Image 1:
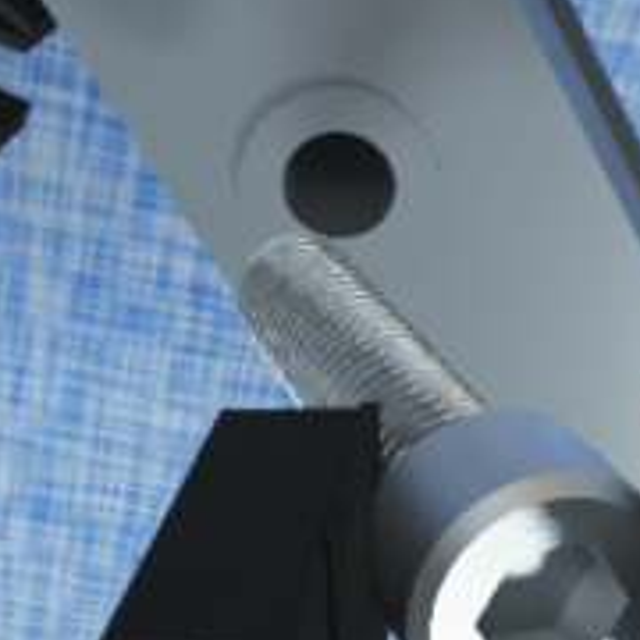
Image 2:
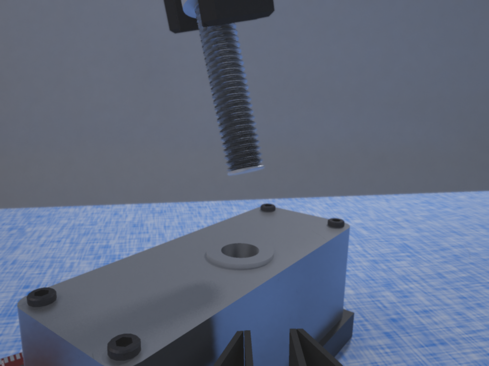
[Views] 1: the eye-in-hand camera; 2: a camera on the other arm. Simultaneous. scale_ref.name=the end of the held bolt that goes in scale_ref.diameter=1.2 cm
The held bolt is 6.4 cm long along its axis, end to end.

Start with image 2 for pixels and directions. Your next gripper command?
Tilt the held bolt's back end 13° to the right and 15° toward the viewer, pivoting on its leading end. Shift the held bolt 0.0014 m to the left and 0.0027 m away from the viewer. Then guide it straight in.
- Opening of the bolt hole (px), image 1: (339,185)
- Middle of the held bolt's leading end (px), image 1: (294,289)
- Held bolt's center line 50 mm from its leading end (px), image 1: (475,515)
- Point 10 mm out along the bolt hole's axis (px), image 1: (334,221)
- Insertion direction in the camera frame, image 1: [-0.03, -0.49, 0.87]
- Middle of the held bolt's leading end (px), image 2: (246,172)
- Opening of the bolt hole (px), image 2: (240,250)
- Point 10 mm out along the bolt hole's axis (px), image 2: (240,221)
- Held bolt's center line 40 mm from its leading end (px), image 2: (220,45)
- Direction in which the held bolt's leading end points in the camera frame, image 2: [0.20, 0.98, -0.03]
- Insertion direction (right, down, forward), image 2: [-0.02, 0.97, 0.23]
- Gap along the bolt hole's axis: 0.0267 m
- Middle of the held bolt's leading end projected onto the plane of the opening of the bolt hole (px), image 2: (244,253)
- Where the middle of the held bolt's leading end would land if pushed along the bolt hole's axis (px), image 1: (311,186)

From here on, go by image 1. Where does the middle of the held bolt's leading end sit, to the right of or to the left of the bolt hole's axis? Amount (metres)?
Left, 0.0030 m

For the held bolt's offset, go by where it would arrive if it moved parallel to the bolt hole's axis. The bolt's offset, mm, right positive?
-3.0 mm
